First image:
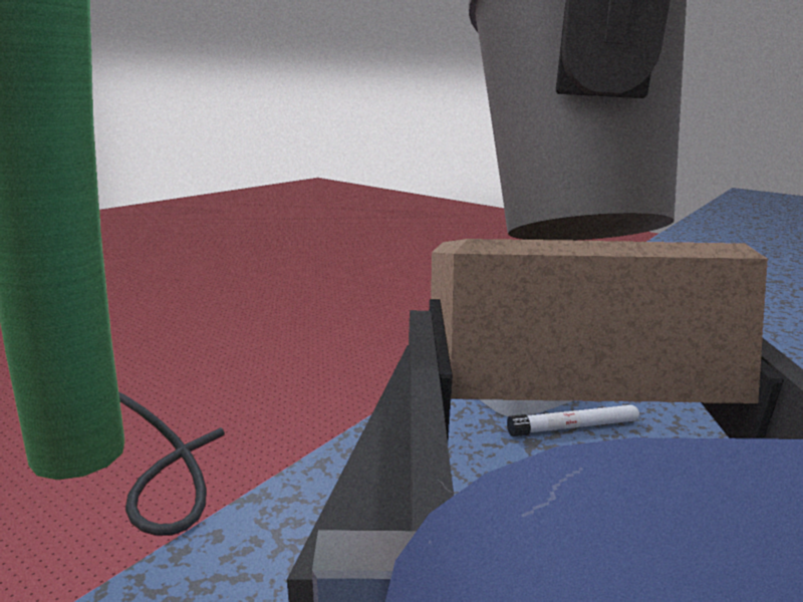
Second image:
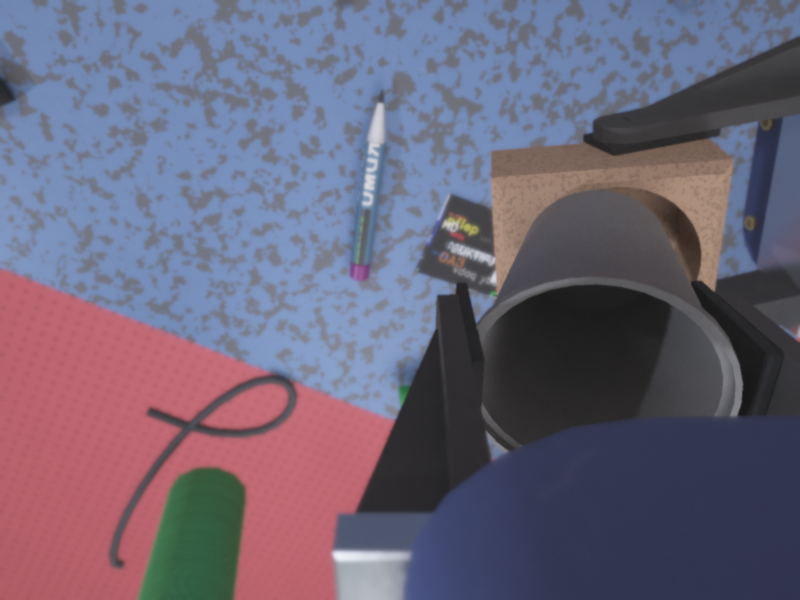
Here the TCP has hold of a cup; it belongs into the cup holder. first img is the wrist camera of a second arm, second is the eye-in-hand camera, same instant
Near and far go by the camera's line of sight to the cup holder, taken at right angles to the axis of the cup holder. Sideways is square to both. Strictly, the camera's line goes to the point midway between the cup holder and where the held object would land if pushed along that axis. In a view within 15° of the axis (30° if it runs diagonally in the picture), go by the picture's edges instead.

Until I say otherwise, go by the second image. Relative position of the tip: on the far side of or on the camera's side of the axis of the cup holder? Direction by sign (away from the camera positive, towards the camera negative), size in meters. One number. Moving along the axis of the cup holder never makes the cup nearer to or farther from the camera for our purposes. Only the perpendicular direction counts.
-0.0069

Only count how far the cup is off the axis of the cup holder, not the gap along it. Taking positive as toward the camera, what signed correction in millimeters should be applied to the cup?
-6.9 mm

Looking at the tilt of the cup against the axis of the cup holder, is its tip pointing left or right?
right

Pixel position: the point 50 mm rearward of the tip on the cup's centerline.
(591, 386)

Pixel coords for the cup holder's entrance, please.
(609, 269)

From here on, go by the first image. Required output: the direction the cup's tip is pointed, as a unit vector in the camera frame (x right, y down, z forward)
[0.03, 1.00, -0.05]

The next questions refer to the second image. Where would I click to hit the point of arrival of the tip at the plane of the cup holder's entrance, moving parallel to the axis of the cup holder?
(591, 249)

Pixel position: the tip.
(593, 254)

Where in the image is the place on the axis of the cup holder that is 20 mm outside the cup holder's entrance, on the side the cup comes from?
(624, 308)

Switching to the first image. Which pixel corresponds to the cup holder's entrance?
(566, 242)

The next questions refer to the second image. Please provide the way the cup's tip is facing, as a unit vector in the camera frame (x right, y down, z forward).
[0.27, -0.53, 0.81]

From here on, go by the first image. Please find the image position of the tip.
(587, 228)

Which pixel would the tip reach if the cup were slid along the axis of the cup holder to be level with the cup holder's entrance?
(587, 243)

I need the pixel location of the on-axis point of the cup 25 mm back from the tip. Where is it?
(582, 113)

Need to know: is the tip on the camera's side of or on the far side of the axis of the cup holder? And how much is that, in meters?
far side, 0.0060 m

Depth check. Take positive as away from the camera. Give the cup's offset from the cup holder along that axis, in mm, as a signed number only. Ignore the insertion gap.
+6.0
